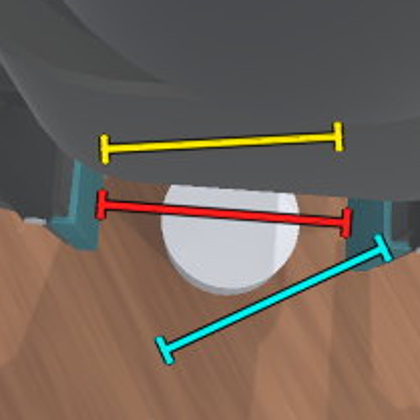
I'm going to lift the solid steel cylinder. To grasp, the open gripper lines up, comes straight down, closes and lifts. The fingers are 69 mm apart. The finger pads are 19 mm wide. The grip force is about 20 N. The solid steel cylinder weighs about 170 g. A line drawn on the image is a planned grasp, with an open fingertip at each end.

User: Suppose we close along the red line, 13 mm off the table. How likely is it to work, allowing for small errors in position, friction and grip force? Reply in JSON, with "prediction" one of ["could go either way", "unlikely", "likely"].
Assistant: {"prediction": "likely"}
